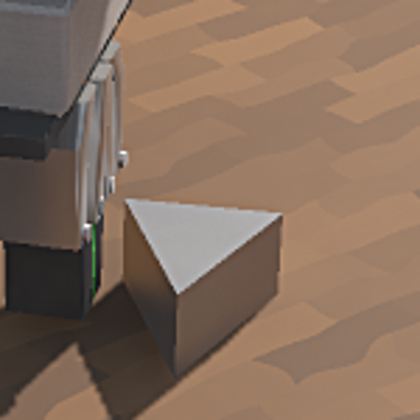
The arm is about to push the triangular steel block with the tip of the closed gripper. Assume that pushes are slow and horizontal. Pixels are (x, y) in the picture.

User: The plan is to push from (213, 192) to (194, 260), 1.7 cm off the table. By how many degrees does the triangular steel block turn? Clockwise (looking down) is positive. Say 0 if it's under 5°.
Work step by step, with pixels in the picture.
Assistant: In the picture, it goes mostly down.
The center of mass is at (193, 275). Projected to the push's height, it's at (194, 259).
The push's line passes through the center of mass.
Pushing down, through the center of mass, slides it with almost no turn.
Answer: 0
